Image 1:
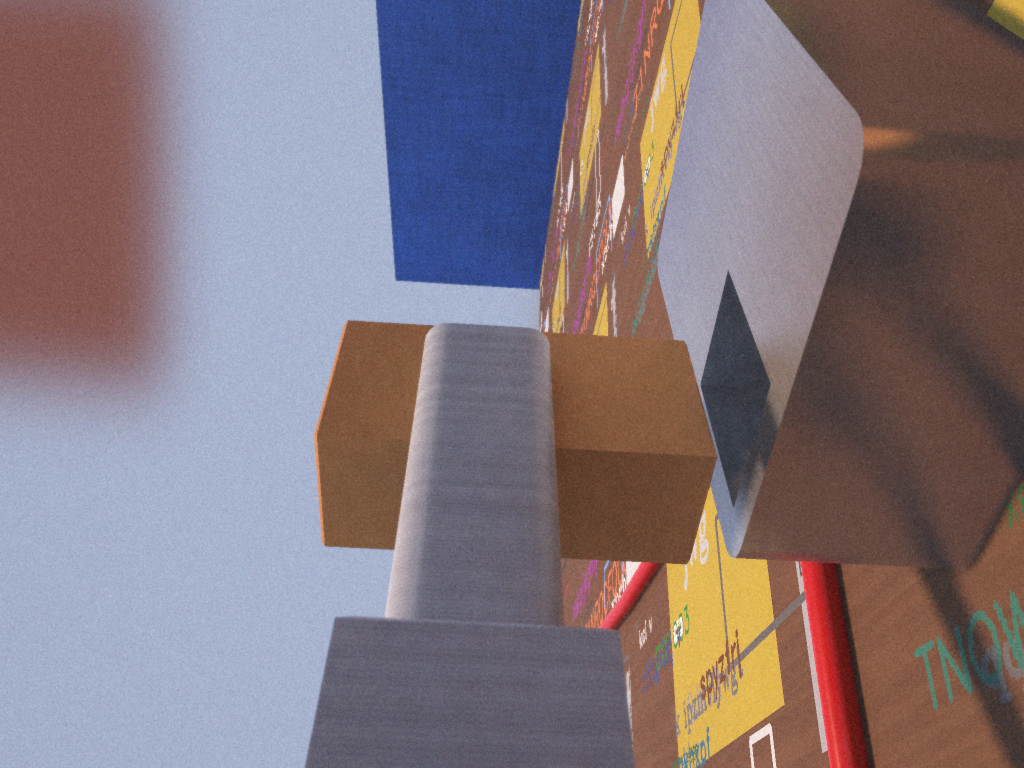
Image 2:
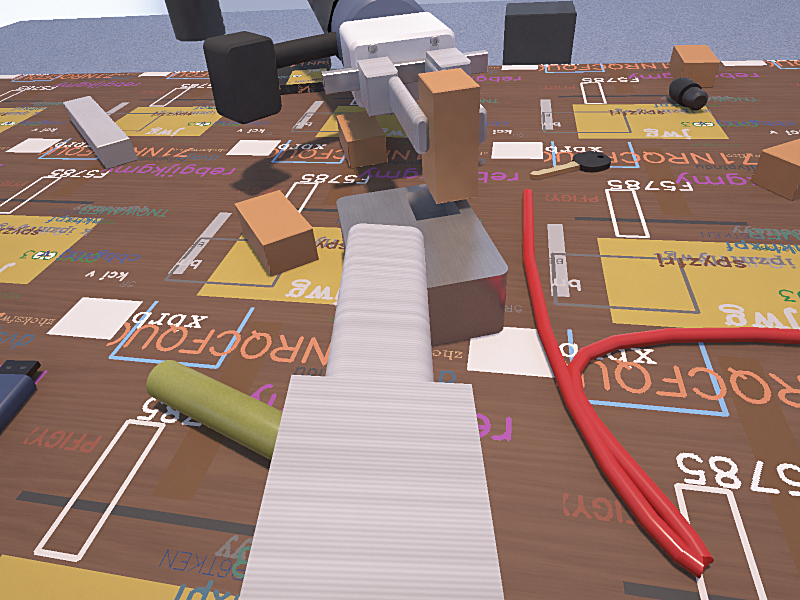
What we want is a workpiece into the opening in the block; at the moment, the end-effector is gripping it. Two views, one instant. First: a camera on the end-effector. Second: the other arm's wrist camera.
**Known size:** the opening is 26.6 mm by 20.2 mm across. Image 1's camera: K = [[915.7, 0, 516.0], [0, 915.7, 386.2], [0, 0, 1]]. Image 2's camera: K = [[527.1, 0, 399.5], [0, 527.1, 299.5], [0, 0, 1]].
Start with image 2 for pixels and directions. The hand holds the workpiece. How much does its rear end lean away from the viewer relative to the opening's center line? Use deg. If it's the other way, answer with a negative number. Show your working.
If it were straight, the workpiece would be seen about 62° from end-on
It's seen about 62° from end-on
Its rear end leans 62 - 62 = 0°
Final answer: 0
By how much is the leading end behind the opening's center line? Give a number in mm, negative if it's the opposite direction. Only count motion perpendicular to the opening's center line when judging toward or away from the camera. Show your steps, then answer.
Image 2: leading end at [449, 188], opening at [431, 202]
Image 1: leading end at [688, 448], opening at [730, 384]
Let g be the gap along the axis, d the offset away from image 2's camera, and s the offset to the right in image 2
s ≈ 8.2 mm
In image 2 it looks 6.3 mm out along the axis: 0.87 g + 0.49 d - 0.01 s = 6.3
In image 1 it looks 9.1 mm across the axis (down is positive): 0.76 d + 0.64 s = 9.1
Solving: g = 4.5 mm, d = 5.1 mm
Final answer: 5.1
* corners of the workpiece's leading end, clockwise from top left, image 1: [686, 344], [717, 457], [689, 560], [665, 441]
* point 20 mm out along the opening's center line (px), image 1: [582, 375]
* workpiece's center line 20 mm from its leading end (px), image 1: [543, 440]
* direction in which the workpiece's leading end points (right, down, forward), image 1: [1.00, 0.06, 0.05]
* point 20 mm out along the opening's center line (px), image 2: [430, 162]
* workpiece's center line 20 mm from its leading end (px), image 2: [448, 146]
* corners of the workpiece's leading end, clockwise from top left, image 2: [423, 179], [460, 173], [476, 197], [437, 203]
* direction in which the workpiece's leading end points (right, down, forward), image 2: [0.07, 0.77, 0.63]
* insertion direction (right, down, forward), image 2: [0.07, 0.77, 0.63]
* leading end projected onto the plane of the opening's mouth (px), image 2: [449, 196]
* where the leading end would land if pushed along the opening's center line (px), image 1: [720, 450]
